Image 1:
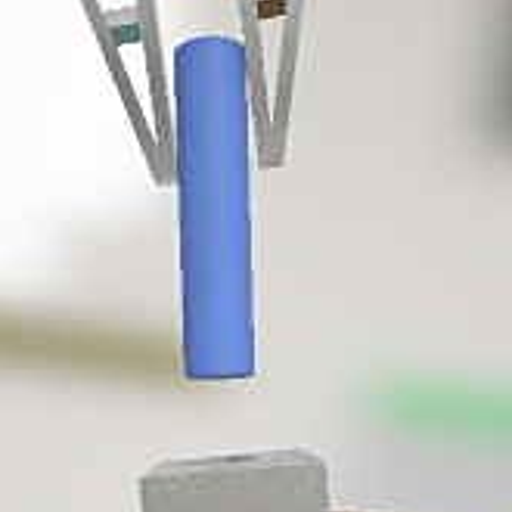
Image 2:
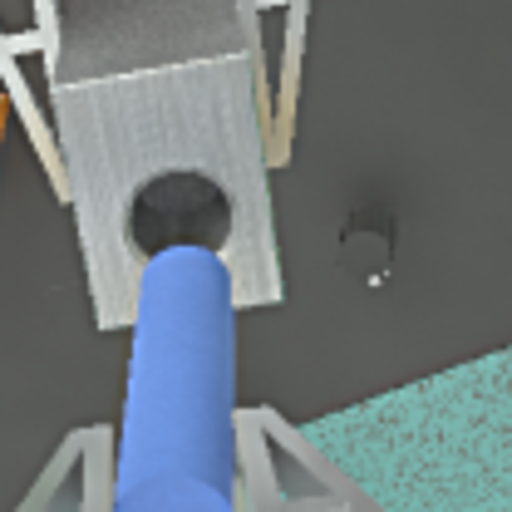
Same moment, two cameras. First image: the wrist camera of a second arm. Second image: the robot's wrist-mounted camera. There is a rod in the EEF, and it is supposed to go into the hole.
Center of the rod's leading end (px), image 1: [219, 376]
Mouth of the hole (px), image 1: [226, 459]
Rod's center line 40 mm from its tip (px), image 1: [210, 93]
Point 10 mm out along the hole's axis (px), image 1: [219, 390]
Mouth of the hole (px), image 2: [180, 223]
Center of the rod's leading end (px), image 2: [186, 287]
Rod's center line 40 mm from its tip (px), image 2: [175, 489]
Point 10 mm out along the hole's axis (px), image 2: [182, 254]
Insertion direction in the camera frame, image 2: [0.04, -0.45, 0.89]
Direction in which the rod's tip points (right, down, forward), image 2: [0.09, -0.50, 0.86]
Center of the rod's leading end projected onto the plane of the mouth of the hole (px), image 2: [183, 248]
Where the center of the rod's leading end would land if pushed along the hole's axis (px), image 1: [227, 458]
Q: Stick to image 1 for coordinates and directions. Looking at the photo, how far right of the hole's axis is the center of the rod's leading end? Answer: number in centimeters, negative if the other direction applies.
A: 0.02
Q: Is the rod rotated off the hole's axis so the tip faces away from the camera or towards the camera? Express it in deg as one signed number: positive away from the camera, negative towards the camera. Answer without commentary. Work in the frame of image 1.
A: -3
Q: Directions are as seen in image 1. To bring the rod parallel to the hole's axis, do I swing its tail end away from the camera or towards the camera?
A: Towards
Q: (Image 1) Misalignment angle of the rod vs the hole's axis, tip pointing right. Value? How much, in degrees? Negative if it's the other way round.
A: -3
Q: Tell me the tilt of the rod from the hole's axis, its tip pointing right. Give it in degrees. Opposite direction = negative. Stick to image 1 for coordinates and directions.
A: -3
